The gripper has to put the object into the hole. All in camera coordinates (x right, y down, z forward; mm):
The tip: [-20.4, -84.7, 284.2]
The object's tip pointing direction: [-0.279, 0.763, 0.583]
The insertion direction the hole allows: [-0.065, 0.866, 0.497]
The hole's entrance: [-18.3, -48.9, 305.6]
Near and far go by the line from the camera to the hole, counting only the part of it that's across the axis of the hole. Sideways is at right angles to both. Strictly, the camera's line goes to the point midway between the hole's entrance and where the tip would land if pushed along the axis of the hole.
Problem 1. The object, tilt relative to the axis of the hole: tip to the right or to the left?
left
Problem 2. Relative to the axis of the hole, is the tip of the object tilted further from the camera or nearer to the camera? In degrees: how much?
8° further
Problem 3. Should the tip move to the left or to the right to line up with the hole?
right
